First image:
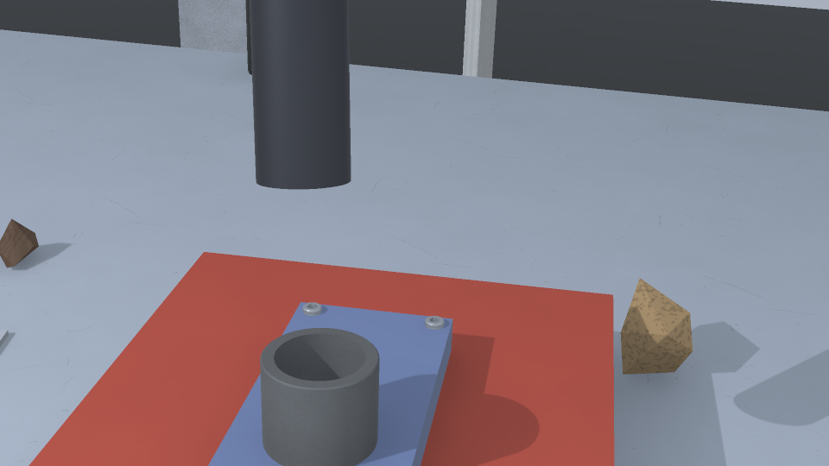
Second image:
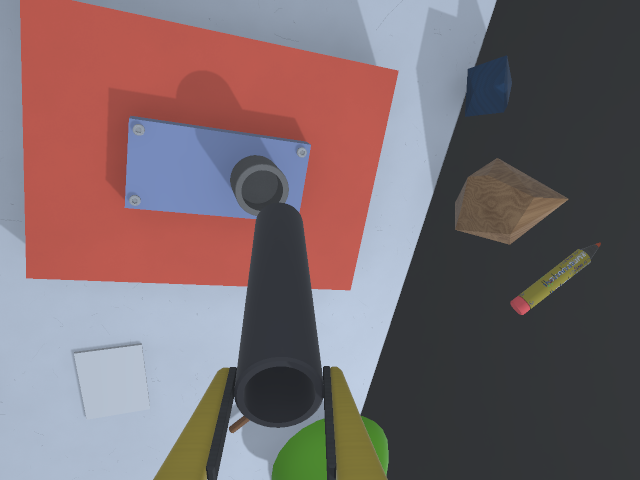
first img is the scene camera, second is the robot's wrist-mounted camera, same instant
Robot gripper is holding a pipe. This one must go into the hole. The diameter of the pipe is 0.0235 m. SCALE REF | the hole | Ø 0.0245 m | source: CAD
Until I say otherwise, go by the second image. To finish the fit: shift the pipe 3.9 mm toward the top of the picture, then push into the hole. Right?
No. Tilt the pipe's rear end 12° to the right, pivoting on its tip. Then make that move, and slide it straight in.
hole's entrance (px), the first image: (320, 356)
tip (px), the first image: (303, 180)
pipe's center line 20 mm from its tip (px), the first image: (301, 99)
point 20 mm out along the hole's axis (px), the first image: (319, 289)
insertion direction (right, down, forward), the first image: [-0.03, 0.91, 0.41]
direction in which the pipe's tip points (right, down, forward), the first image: [0.00, 0.98, 0.22]
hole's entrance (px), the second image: (262, 190)
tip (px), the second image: (279, 225)
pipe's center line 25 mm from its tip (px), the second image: (279, 245)
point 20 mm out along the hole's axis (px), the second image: (268, 200)
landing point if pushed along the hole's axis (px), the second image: (262, 197)
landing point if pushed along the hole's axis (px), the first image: (305, 355)
